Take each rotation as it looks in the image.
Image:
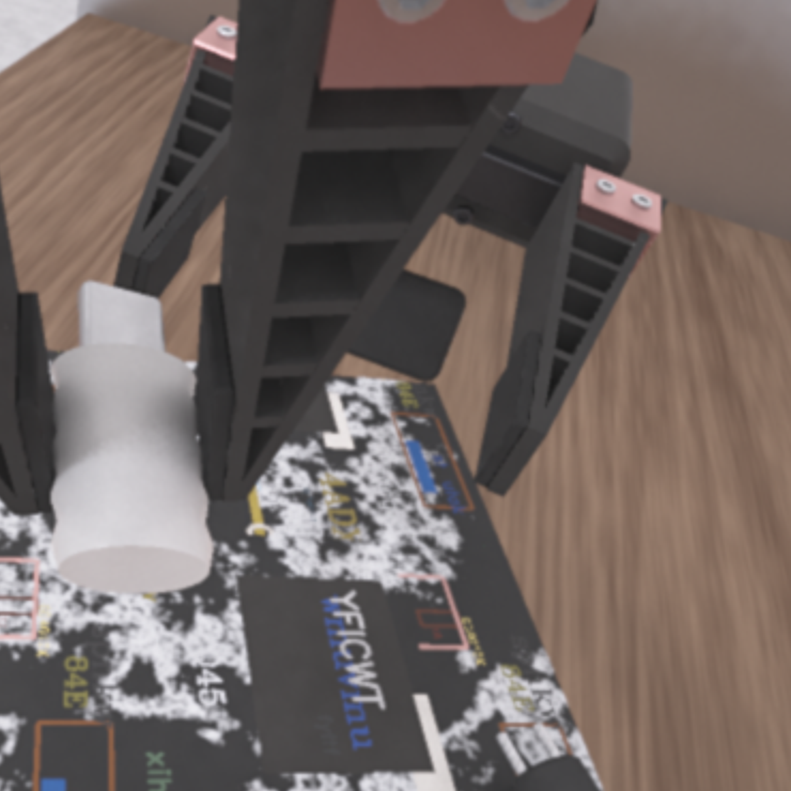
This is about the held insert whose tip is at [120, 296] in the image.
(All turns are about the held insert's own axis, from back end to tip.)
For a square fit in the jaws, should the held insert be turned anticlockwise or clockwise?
anticlockwise
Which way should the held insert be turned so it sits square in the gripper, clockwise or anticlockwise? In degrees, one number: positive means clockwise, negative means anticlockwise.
-27
